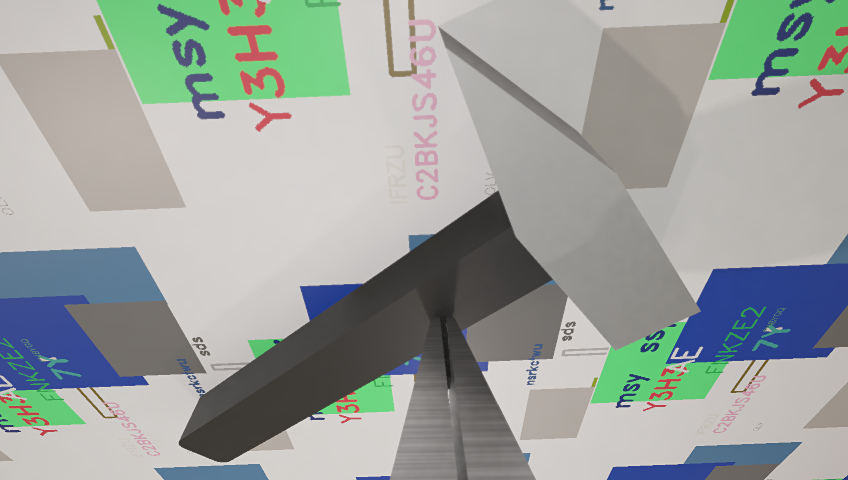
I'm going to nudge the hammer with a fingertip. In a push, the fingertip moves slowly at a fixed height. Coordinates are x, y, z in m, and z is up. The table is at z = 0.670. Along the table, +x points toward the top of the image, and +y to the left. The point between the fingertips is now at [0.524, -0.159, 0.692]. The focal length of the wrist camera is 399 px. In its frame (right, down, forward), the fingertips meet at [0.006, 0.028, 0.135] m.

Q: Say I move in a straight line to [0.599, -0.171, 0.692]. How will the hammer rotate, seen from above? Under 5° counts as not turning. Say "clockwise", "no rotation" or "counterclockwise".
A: clockwise
